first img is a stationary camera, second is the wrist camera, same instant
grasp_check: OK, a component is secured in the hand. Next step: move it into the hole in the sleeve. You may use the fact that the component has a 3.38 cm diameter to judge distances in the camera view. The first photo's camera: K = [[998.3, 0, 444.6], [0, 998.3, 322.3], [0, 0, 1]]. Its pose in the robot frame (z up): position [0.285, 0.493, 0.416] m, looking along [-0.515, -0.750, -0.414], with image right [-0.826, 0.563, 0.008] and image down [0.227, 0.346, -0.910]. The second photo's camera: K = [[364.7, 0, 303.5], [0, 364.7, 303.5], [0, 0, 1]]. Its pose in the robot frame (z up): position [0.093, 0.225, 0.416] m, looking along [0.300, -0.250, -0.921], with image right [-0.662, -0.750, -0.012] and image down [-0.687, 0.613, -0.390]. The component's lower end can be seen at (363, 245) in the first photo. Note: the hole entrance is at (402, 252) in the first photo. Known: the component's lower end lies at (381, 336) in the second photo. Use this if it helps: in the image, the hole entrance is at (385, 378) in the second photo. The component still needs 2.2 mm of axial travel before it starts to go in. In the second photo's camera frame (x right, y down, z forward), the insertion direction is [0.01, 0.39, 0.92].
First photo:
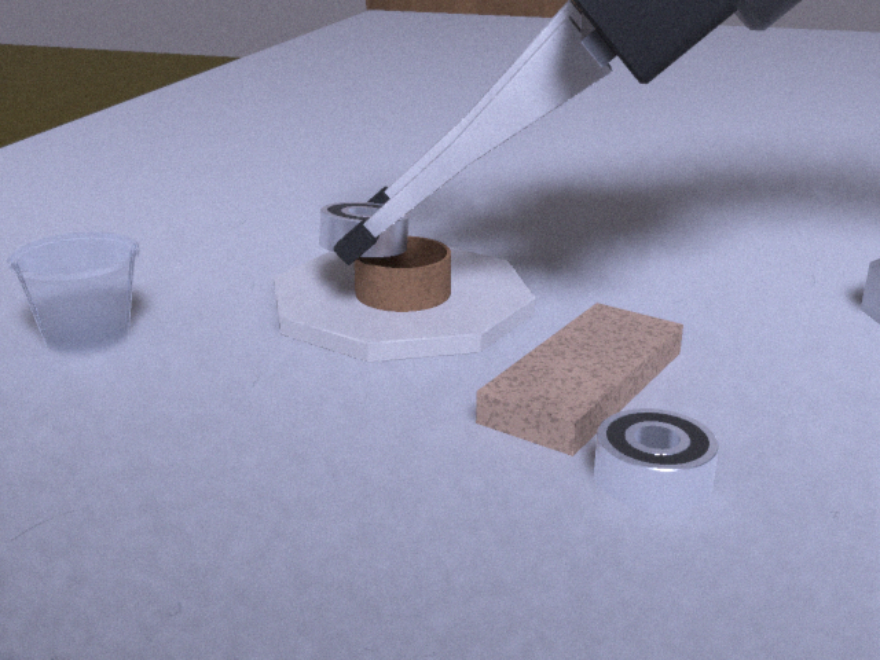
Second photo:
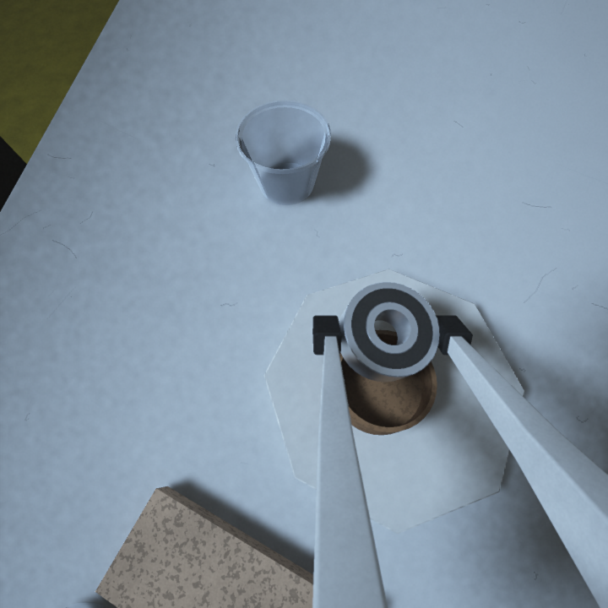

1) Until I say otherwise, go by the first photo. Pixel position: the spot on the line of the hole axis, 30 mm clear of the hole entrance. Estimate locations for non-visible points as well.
(401, 176)
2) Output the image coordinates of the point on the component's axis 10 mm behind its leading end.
(364, 219)
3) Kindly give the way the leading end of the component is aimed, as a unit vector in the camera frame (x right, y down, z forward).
[-0.08, 0.94, 0.32]
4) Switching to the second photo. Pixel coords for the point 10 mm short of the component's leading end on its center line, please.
(389, 329)
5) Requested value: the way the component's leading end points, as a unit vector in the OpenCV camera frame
[-0.10, 0.33, 0.94]
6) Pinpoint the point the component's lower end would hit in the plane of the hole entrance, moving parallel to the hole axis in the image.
(379, 338)
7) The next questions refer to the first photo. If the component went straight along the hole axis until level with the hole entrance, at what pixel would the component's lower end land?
(363, 250)
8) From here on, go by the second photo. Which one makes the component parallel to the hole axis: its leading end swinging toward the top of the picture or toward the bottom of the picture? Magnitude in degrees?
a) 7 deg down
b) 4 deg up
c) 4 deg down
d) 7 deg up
c
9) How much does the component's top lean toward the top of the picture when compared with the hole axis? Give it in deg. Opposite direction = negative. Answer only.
-4
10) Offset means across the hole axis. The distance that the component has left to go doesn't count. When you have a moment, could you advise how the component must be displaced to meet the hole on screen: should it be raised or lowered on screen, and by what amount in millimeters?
Lowered, 15 mm
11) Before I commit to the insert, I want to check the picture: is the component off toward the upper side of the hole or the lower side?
It's off toward the upper side in the picture.
